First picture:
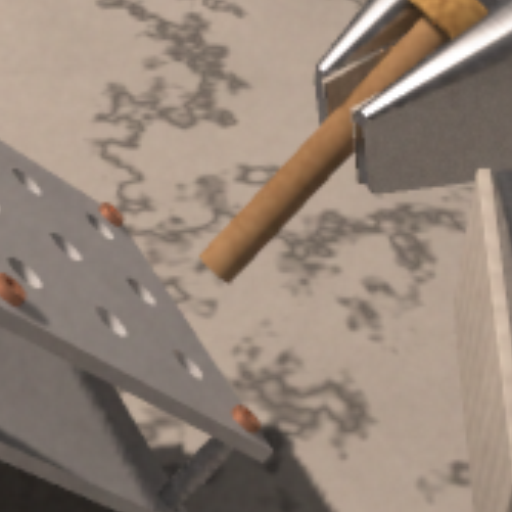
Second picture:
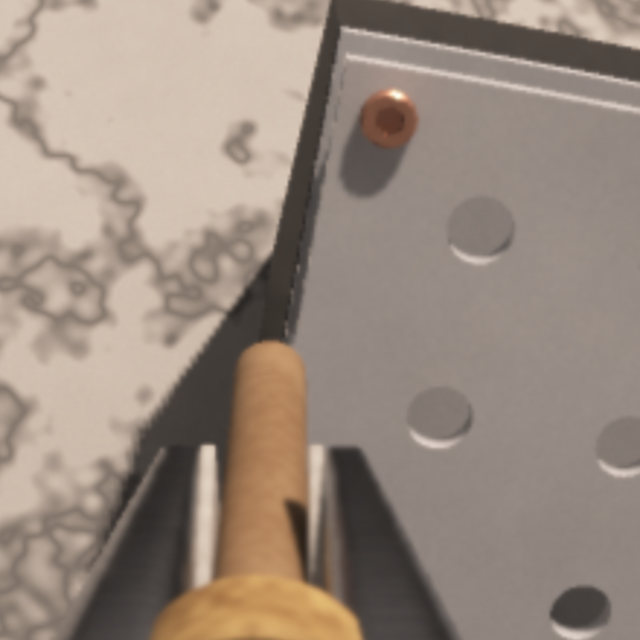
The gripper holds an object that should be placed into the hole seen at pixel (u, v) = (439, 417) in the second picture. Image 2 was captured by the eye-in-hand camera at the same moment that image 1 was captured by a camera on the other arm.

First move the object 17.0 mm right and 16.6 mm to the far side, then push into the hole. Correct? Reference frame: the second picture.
Yes. It's already straight, so go ahead.
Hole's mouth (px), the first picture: [110, 320]
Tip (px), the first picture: [215, 268]
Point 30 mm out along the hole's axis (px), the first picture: [224, 198]
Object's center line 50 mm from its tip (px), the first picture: [426, 43]
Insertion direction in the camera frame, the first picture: [-0.68, 0.73, 0.07]
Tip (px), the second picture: [270, 374]
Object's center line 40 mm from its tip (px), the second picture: [261, 577]
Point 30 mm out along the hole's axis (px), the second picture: [466, 538]
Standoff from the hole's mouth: 24.2 mm
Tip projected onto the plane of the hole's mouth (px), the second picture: [273, 295]
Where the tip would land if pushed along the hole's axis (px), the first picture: [114, 375]
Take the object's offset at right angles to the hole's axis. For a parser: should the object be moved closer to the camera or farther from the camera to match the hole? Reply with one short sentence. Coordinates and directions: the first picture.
It should be moved farther from the camera.
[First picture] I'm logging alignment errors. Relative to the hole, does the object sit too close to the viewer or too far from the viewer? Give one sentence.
It sits too close to the viewer.
